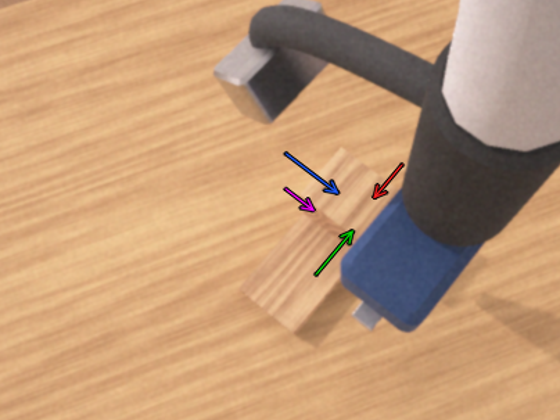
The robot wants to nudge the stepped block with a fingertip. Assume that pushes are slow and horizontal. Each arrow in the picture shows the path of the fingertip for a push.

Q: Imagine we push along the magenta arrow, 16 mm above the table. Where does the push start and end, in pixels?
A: From (285, 188) to (313, 210)

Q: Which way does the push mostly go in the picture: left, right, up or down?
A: right

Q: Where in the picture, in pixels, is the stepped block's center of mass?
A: (334, 225)

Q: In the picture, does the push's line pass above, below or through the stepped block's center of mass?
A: Through it

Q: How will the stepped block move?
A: It slides along with almost no turn.
